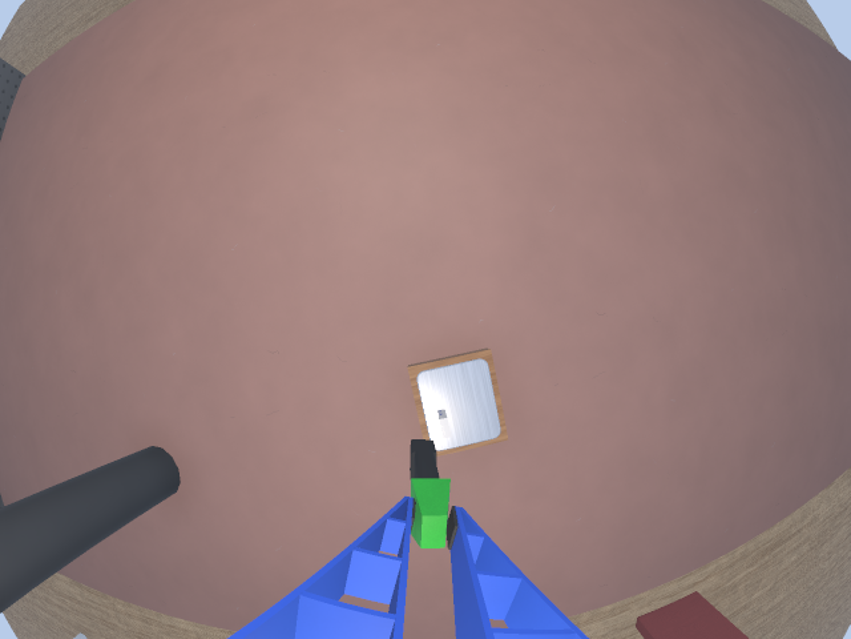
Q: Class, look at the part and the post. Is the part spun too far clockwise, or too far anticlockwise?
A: clockwise

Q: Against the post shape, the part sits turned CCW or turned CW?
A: CW

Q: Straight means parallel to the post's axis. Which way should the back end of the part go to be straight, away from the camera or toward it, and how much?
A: Toward the camera, 5 degrees.

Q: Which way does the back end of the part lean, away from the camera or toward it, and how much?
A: Away from the camera, 5 degrees.

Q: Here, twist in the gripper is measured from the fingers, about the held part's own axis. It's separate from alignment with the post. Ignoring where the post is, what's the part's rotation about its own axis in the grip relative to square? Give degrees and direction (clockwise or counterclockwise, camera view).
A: 11° counterclockwise

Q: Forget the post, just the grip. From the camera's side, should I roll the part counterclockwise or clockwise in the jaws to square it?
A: clockwise

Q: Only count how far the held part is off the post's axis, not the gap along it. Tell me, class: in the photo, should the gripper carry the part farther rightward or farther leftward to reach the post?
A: It should carry it farther rightward.

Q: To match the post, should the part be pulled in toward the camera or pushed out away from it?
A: Pulled in

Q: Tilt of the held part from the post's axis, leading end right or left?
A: left

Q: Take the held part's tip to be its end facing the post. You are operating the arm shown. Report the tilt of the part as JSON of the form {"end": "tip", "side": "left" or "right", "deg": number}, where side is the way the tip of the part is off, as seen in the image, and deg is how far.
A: {"end": "tip", "side": "left", "deg": 3}
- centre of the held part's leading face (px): (421, 455)
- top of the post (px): (445, 428)
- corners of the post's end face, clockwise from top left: (439, 419), (447, 417), (451, 437), (443, 438)
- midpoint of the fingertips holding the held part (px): (431, 513)
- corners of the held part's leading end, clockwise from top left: (410, 439), (433, 439), (432, 471), (409, 471)
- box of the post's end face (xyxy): [439, 417, 451, 438]
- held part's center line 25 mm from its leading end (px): (424, 473)
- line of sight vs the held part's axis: 23°
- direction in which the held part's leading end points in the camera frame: [-0.07, -0.04, 1.00]

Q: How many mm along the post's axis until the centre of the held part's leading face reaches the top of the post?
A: Can't tell exactly from nearly end-on: probably 2 to 27 mm. A side view would settle it.
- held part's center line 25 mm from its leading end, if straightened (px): (421, 469)
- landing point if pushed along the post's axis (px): (421, 452)
